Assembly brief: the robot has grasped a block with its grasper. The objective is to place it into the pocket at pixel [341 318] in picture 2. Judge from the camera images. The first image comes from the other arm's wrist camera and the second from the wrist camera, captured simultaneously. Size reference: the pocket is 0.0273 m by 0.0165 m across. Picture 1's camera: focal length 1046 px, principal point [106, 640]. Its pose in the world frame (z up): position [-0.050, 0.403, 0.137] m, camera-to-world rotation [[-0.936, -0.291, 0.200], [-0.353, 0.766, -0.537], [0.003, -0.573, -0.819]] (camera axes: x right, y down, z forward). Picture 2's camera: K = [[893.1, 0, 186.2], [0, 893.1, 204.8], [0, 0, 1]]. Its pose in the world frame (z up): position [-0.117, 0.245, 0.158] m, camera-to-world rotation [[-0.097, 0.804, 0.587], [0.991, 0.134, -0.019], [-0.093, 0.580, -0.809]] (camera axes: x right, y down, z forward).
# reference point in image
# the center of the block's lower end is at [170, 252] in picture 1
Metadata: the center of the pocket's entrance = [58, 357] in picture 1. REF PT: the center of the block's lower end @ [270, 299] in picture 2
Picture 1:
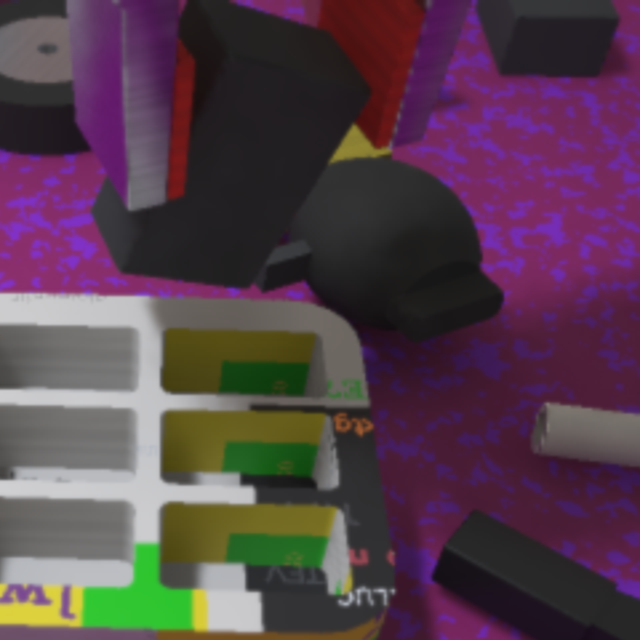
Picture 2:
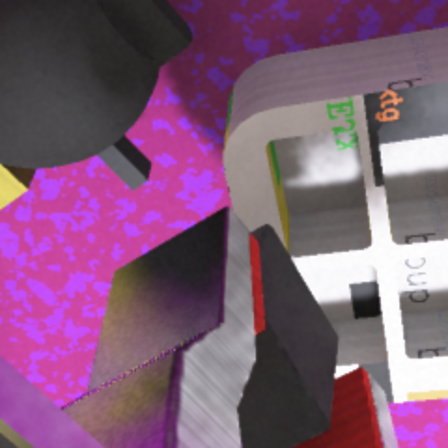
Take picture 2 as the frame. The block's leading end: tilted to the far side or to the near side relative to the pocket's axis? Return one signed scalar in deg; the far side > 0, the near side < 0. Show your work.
Leading end at [270, 299]
20 mm back along its center line: [257, 338]
If it were straight, that would be at [268, 379]
The difference has a component of 33.7 px to the near side
At about 4.35 px/mm, that's 33.7 / 4.35 = 7.7 mm
Its rear end leans asin(7.7 / 20) = 23° that way, so its leading end points to the far side
So: +23

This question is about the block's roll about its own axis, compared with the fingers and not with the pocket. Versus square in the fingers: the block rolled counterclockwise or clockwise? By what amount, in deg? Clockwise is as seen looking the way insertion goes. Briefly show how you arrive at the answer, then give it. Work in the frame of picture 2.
Across its leading end, its midline runs from [236, 242] to [304, 356]
Square in the fingers, that would run from [233, 244] to [307, 354]
So it's rolled about 3° clockwise
So: clockwise, 3°

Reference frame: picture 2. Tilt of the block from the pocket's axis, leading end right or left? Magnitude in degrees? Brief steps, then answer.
Leading end at [270, 299]
20 mm back along its center line: [257, 338]
If it were straight, that would be at [268, 379]
The difference has a component of 9.4 px left
At about 6.08 px/mm, that's 9.4 / 6.08 = 1.5 mm
Its rear end leans asin(1.5 / 20) = 4° that way, so its leading end points right
So: right, 4°

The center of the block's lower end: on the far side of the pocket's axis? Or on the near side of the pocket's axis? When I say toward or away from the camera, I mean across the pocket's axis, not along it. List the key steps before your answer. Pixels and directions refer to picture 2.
Picture 2: leading end at [270, 299], pocket at [341, 318]
Picture 1: leading end at [170, 252], pocket at [58, 357]
Let g be the gap along the axis, d the offset away from picture 2's camera, and s the offset to the right in picture 2
s ≈ -13.6 mm
In picture 2 it looks -4.0 mm out along the axis: 0.68 g + 0.73 d + 0.04 s = -4.0
In picture 1 it looks 19.0 mm across the axis (right is positive): -0.98 d - 0.22 s = 19.0
Solving: g = 12.5 mm, d = -16.3 mm
So: near side

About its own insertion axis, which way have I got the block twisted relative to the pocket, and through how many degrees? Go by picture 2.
Counterclockwise, through 22 degrees.
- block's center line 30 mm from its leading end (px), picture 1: [264, 79]
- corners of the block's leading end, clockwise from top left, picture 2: [203, 260], [268, 224], [337, 339], [271, 372]
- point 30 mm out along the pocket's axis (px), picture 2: [349, 433]
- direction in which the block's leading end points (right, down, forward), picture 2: [0.20, -0.22, 0.96]
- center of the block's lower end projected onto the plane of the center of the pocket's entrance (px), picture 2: [271, 256]
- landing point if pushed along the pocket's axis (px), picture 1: [166, 316]
